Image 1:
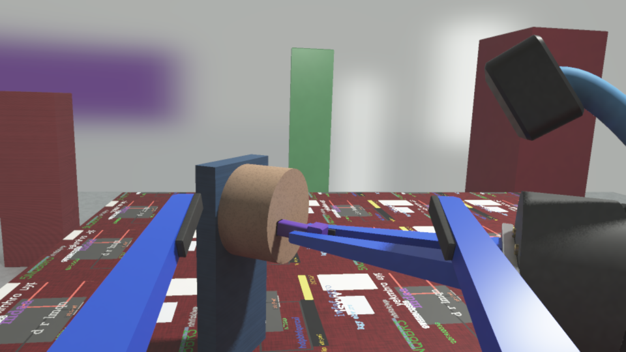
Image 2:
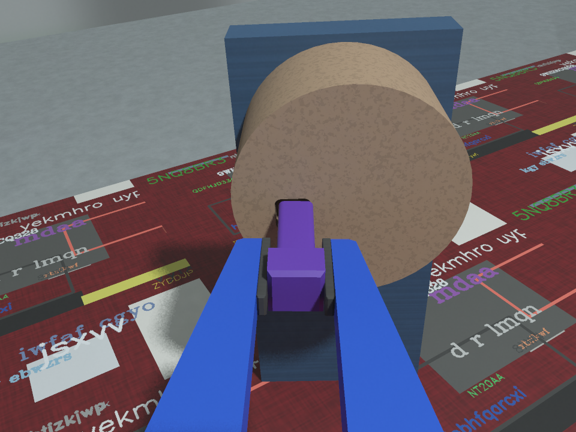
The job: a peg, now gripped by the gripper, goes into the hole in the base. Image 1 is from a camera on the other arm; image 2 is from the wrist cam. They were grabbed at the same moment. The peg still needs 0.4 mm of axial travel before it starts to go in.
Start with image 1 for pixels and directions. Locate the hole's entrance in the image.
(279, 227)

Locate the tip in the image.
(280, 227)

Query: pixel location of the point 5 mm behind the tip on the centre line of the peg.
(288, 228)

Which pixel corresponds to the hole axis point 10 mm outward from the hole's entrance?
(294, 229)

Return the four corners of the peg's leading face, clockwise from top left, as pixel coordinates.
(278, 221), (284, 219), (283, 232), (276, 235)

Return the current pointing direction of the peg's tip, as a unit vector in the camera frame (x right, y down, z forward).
[-0.92, -0.15, 0.37]

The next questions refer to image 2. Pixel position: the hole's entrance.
(293, 214)

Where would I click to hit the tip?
(295, 215)

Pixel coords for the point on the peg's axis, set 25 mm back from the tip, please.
(295, 283)

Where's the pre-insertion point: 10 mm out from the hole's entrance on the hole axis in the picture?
(292, 237)

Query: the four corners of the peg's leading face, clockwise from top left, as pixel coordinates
(278, 201), (313, 201), (312, 228), (279, 228)

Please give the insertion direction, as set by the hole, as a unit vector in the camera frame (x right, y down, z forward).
[0.02, -0.55, 0.83]

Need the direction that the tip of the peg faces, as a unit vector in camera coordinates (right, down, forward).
[0.01, -0.60, 0.80]

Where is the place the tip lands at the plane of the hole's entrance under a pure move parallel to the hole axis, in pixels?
(295, 214)

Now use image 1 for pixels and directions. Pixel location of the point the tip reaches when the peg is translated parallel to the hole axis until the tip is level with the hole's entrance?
(279, 227)

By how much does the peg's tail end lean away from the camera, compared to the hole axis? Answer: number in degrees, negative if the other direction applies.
+1

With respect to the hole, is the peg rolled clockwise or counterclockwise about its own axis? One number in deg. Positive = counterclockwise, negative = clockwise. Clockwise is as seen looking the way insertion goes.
-3

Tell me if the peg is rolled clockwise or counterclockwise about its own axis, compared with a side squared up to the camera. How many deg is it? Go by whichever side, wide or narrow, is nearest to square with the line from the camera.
Can't tell exactly from this view: somewhere between 11° clockwise and 22° counterclockwise. I'd look again from closer, or from another side.
